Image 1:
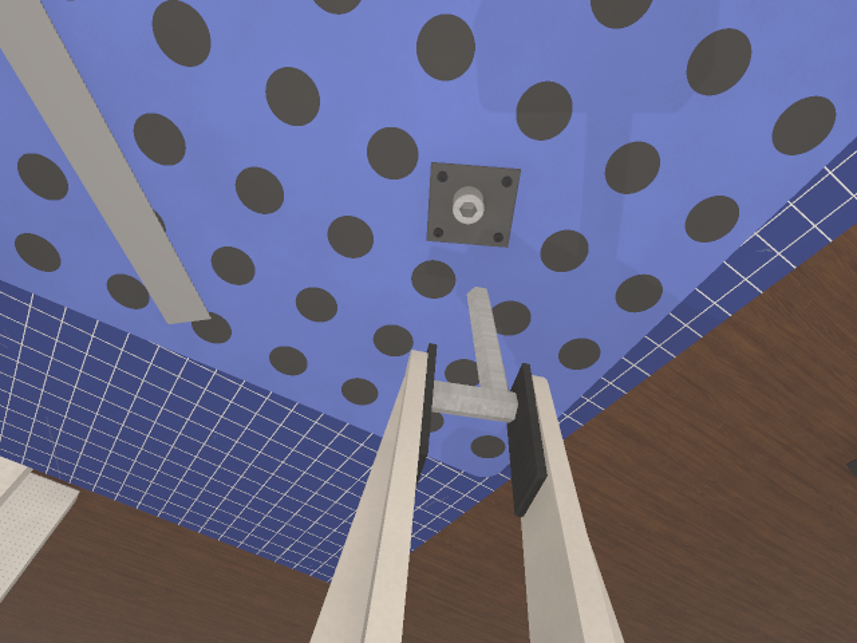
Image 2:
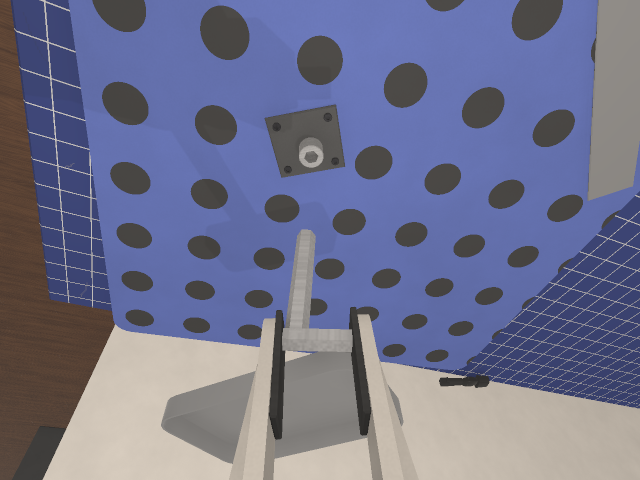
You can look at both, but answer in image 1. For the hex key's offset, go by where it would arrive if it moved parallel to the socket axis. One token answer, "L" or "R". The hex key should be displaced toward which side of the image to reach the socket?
L

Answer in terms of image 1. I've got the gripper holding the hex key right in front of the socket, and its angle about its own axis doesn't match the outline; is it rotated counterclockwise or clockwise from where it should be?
It's rotated 9° clockwise from where it should be.

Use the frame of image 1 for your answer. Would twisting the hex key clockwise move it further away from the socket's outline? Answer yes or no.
Yes

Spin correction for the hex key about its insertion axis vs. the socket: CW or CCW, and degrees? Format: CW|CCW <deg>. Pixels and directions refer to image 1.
CCW 9

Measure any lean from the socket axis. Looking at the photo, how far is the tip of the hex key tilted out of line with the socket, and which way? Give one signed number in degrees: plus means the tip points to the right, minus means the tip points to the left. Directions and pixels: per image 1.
-5°

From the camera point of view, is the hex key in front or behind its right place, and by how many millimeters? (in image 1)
Behind, 1.2 mm
